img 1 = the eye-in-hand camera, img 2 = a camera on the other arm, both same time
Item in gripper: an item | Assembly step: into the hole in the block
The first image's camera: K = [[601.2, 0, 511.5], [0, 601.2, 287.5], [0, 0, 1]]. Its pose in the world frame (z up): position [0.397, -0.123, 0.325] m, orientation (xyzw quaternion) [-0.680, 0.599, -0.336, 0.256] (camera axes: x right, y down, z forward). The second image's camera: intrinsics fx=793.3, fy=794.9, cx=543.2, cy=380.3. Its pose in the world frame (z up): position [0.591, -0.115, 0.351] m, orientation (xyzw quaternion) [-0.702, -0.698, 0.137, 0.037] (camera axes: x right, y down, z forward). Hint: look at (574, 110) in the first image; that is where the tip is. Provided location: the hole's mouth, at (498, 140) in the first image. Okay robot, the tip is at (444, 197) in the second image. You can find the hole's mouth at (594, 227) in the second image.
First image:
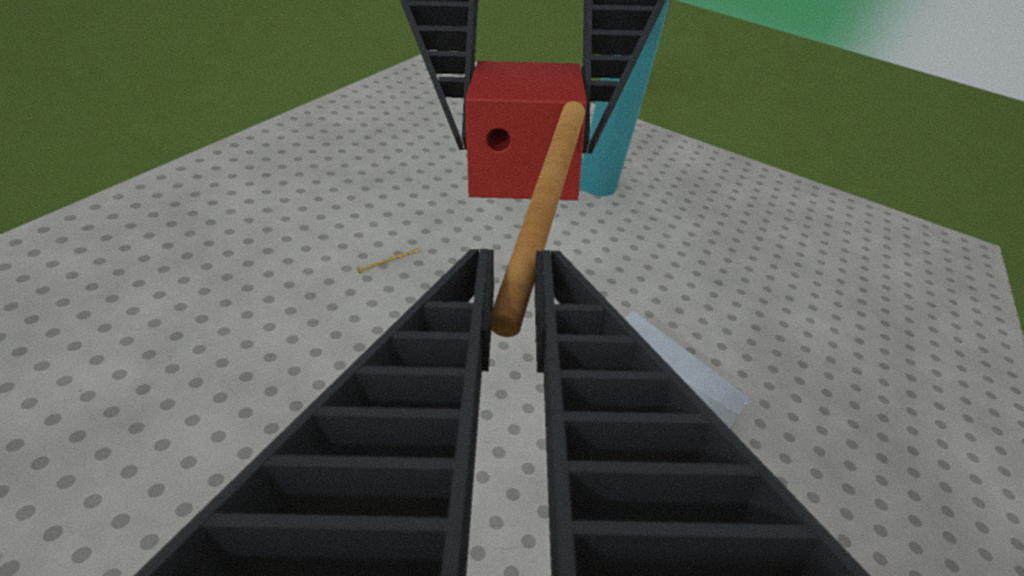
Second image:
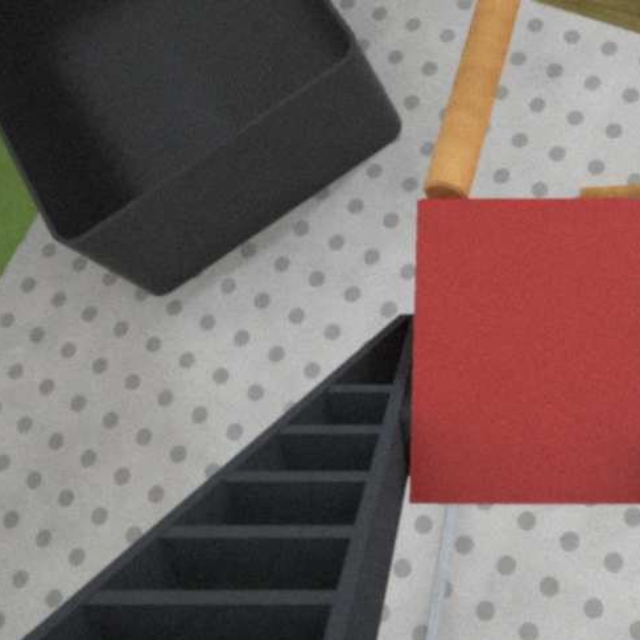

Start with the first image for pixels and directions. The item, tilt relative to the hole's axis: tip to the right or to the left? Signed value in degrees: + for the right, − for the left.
11
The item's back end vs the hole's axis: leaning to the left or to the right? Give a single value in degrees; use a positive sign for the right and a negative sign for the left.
-11
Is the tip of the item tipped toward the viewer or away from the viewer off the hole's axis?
Toward
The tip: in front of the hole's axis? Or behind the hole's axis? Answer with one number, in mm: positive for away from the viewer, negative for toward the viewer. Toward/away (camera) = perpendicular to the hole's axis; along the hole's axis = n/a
-8.5
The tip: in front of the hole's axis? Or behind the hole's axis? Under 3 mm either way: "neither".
In front
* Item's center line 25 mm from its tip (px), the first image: (556, 166)
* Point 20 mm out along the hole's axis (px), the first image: (493, 171)
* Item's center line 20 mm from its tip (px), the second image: (479, 71)
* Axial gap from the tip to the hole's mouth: 0.8 mm
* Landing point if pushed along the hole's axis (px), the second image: (444, 203)
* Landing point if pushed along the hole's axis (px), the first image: (574, 109)
